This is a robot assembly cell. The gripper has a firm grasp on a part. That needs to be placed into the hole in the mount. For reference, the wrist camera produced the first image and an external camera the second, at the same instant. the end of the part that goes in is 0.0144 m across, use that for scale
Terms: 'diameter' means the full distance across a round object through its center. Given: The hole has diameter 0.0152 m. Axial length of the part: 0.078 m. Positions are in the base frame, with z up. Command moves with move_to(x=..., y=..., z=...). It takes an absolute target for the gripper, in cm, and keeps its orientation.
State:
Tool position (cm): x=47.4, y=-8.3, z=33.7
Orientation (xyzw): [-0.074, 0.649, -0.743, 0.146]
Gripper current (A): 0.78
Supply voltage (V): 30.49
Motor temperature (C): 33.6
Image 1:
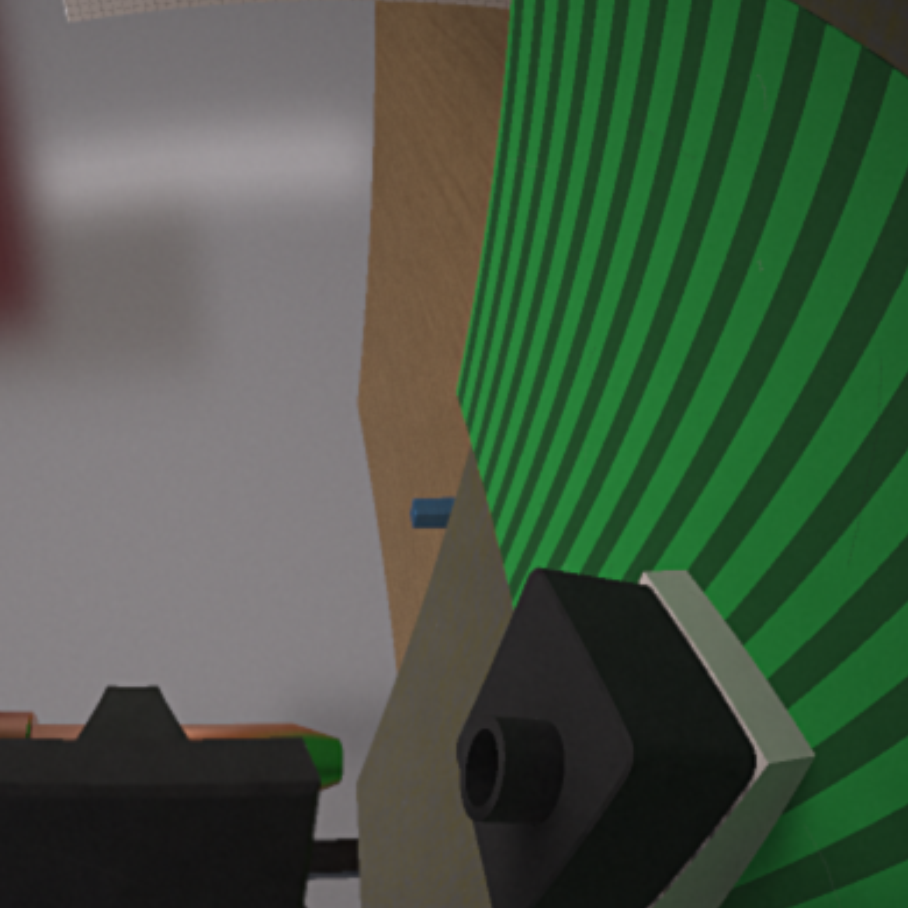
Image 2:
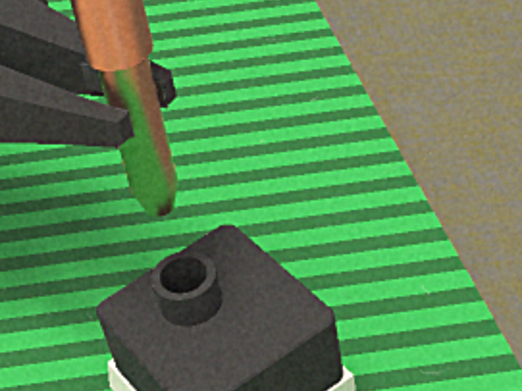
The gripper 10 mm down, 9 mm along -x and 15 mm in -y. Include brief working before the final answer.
Now at x=47.4, y=-8.3, z=33.7
Move by x=-0.9, y=-1.5, z=-1.0
x: 47.4 - 0.9 = 46.5
y: -8.3 - 1.5 = -9.8
z: 33.7 - 1.0 = 32.7
So: move_to(x=46.5, y=-9.8, z=32.7)
